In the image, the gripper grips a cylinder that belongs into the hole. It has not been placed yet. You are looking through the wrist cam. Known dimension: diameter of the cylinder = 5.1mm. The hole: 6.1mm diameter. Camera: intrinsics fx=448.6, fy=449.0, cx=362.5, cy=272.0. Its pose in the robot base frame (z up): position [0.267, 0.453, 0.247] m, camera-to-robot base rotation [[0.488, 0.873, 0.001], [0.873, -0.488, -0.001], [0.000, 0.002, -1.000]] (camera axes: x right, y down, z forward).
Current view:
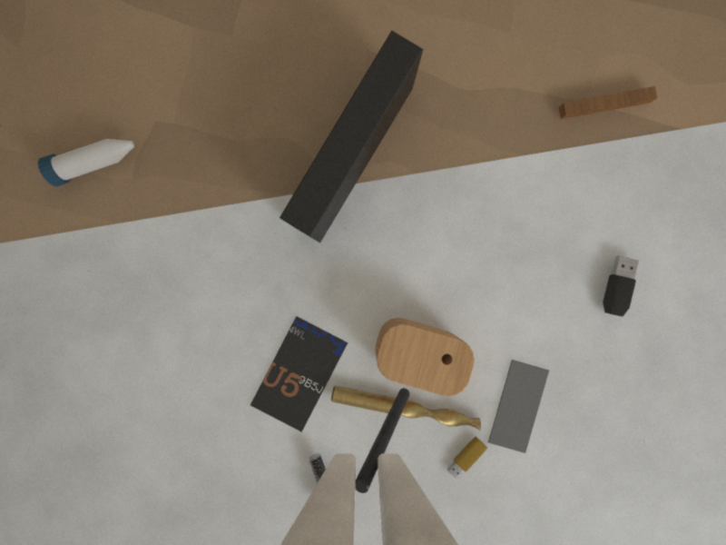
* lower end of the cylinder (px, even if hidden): (404, 392)
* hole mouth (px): (447, 359)
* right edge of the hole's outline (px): (452, 359)
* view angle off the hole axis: 15 deg
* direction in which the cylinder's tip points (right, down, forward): [0.30, -0.22, 0.93]
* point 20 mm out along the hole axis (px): (454, 367)
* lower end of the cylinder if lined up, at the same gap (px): (464, 377)
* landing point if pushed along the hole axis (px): (397, 371)
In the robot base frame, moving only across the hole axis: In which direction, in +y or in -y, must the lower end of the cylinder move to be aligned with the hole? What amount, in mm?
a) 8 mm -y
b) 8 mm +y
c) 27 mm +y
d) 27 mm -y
c
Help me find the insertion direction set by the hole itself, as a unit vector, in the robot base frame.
[0.00, 0.00, -1.00]
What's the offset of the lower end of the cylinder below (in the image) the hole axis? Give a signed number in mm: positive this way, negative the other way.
7
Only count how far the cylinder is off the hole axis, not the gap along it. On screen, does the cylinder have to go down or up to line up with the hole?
Up
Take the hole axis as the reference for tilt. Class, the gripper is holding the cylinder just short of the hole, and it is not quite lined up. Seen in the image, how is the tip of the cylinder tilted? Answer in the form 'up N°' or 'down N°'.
up 13°
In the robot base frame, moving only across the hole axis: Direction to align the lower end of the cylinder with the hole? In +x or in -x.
+x
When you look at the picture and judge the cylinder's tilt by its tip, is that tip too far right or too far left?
The tip is too far right.
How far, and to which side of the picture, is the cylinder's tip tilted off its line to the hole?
18° to the right
